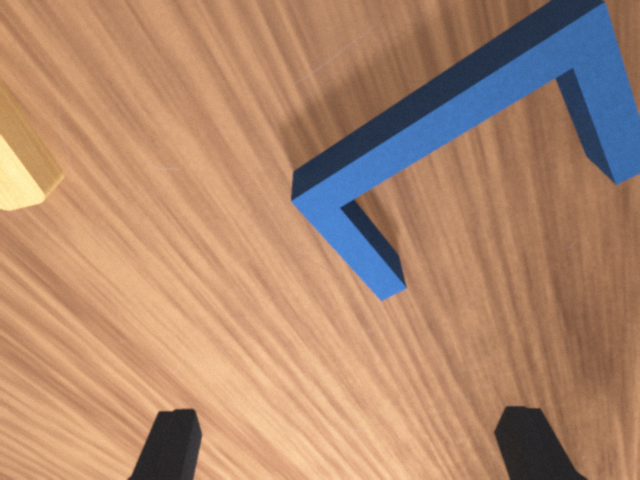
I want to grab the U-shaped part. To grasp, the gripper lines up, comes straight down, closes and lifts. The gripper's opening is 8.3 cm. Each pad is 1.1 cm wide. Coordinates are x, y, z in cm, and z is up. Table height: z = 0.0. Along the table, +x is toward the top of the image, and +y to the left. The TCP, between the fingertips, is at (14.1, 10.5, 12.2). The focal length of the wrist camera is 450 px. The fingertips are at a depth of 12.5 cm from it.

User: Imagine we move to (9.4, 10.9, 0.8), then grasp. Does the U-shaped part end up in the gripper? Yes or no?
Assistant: No

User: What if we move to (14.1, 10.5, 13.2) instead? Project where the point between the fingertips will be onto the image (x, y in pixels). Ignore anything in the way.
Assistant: (352, 454)
